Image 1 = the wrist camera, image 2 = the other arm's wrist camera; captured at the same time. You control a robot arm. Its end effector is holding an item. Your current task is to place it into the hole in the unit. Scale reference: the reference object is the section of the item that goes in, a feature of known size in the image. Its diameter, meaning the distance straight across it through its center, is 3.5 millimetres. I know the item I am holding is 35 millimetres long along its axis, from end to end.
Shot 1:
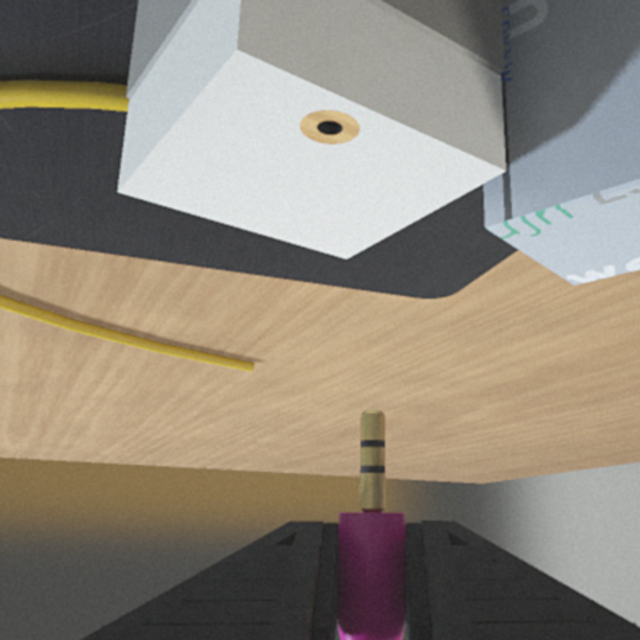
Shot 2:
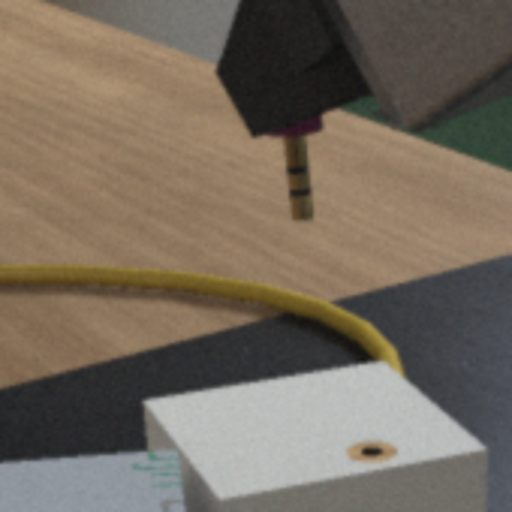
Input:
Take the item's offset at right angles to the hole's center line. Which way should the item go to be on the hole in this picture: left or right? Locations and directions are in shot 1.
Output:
left
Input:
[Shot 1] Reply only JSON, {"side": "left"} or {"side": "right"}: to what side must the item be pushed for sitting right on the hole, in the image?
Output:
{"side": "left"}
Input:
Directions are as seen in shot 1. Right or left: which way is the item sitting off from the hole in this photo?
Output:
right
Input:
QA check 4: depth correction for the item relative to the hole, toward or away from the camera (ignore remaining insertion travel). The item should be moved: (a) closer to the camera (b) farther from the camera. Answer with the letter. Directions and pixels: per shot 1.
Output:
a
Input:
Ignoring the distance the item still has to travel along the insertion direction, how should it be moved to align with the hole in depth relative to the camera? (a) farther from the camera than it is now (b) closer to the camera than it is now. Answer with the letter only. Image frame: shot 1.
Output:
b
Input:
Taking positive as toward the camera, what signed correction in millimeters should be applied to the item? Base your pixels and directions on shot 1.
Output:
+7.4 mm
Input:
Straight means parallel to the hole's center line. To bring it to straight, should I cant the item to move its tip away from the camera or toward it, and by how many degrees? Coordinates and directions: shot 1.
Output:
Tip away from the camera, 3.9°
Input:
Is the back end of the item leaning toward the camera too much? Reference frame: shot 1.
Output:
No
